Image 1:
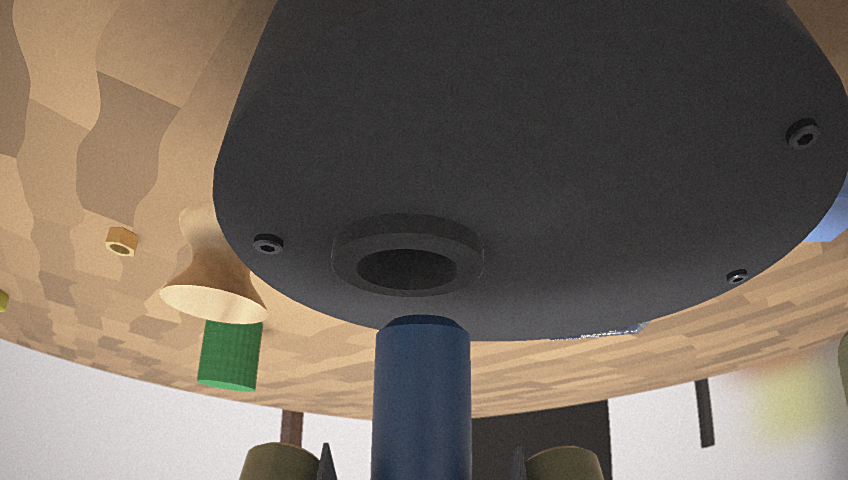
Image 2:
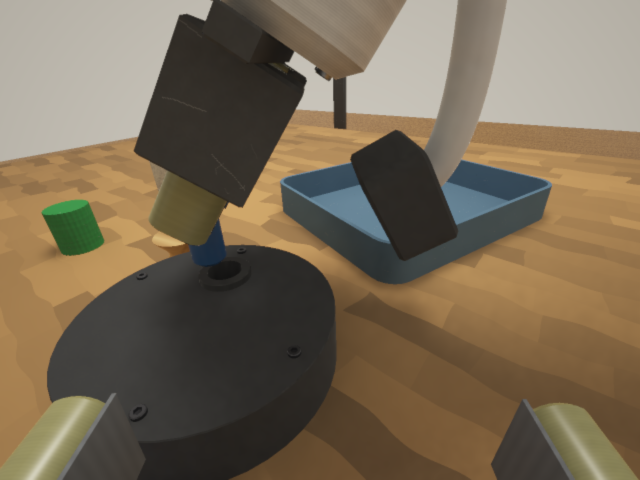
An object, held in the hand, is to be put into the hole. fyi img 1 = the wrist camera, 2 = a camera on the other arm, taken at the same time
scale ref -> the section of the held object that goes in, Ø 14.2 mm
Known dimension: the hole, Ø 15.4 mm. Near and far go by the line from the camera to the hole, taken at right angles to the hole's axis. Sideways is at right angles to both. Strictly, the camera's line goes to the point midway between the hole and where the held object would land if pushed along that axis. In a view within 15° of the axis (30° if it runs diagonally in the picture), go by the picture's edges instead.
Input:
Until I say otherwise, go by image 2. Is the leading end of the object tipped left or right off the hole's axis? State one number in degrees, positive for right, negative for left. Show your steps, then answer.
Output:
Leading end at [210, 260]
10 mm back along its center line: [205, 240]
If it were straight, that would be at [205, 240]
The difference has a component of 0.0 px right
At about 2.52 px/mm, that's 0.0 / 2.52 = 0.0 mm
Its back end leans asin(0.0 / 10) = 0° that way
So: 0
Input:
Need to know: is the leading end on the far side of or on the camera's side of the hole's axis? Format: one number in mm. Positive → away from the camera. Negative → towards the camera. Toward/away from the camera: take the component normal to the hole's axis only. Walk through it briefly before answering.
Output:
Image 2: leading end at [210, 260], hole at [224, 269]
Image 1: leading end at [423, 324], hole at [407, 271]
Let g be the gap along the axis, d the offset away from image 2's camera, and s the offset to the right in image 2
s ≈ -4.8 mm
In image 2 it looks 5.5 mm out along the axis: 0.85 g + 0.53 d + 0.01 s = 5.5
In image 1 it looks 2.6 mm across the axis (right is positive): -0.92 d - 0.39 s = 2.6
Solving: g = 7.0 mm, d = -0.8 mm
So: -0.8
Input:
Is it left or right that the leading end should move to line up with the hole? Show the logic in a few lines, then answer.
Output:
Leading end at [210, 260], hole at [224, 269]
Gap along the axis ≈ 7.0 mm
Pushed straight in, it lands at [213, 273]
Its miss has a component of 11.4 px left
Scale that way ≈ 2.35 px/mm
Offset = 11.4 / 2.35 = 4.9 mm
So: Right
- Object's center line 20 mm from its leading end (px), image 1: [421, 457]
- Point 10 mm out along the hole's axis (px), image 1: [405, 336]
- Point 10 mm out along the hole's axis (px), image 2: [220, 250]
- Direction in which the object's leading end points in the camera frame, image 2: [0.04, 0.87, 0.48]
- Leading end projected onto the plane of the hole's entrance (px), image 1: [423, 282]
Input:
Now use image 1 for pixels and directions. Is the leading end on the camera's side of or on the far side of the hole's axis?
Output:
Far side
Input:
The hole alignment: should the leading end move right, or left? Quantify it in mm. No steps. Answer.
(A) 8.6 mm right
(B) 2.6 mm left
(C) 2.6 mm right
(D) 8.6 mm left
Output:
B
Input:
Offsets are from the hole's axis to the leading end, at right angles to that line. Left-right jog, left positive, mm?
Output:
2.6 mm
